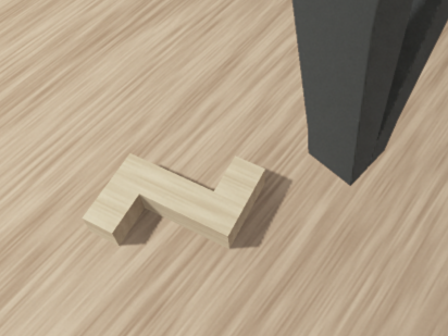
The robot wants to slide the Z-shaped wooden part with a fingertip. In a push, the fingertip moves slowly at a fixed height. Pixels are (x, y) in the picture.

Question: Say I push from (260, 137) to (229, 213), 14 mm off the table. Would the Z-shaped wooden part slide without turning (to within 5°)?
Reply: No.
